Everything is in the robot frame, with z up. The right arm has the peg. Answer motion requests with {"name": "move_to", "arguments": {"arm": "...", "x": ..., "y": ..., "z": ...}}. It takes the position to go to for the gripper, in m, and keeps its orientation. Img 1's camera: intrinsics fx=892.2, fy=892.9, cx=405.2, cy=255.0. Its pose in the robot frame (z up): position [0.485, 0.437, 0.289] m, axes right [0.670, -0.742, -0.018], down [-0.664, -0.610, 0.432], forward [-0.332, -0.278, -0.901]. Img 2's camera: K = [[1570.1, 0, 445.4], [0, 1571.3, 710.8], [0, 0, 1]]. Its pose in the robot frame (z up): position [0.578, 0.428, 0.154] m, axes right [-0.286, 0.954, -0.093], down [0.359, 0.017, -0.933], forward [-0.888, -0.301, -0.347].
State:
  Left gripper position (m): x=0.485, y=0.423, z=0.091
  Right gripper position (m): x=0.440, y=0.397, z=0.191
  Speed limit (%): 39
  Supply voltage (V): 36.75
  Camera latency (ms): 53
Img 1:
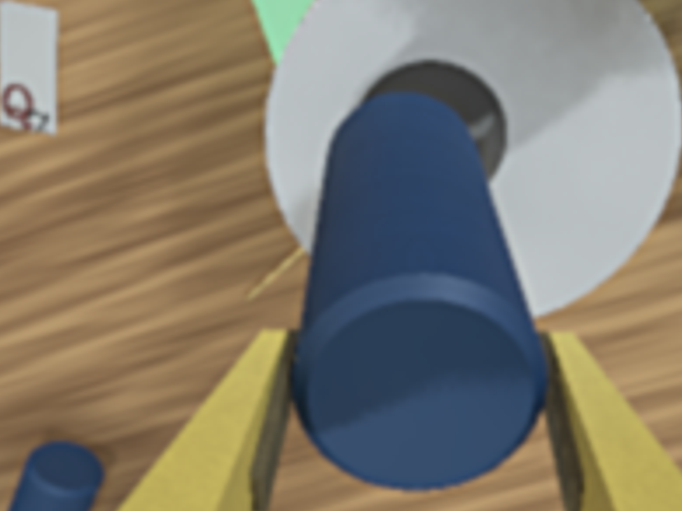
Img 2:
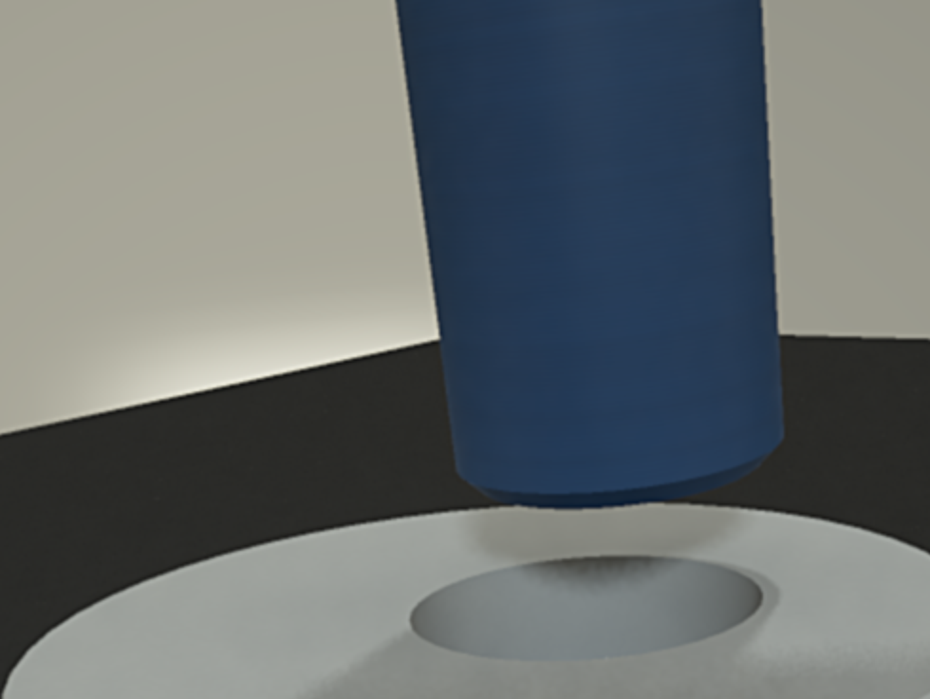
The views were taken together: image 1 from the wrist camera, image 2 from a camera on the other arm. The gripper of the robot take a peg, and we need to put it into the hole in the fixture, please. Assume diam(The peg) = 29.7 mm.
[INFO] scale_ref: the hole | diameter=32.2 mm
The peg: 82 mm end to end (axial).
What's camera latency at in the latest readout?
53 ms
